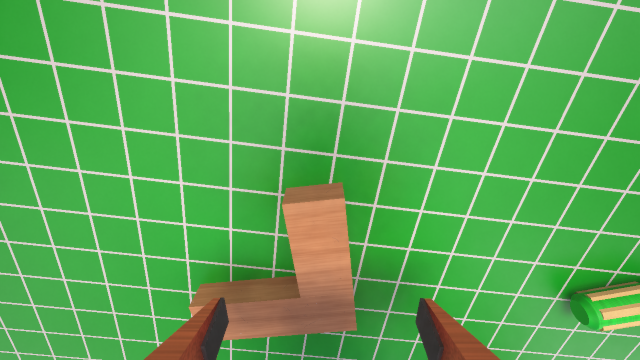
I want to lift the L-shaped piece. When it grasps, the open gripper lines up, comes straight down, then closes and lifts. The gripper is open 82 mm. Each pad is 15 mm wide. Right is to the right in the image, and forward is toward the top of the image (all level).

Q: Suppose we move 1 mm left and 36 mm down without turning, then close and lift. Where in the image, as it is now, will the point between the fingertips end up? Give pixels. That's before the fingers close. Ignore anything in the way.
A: (319, 254)

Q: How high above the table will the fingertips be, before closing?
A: 7 mm

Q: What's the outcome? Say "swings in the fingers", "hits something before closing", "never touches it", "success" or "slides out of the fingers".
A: success

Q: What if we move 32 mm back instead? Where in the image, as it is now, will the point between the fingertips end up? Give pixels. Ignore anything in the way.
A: (321, 358)

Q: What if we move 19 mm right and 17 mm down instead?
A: (361, 281)
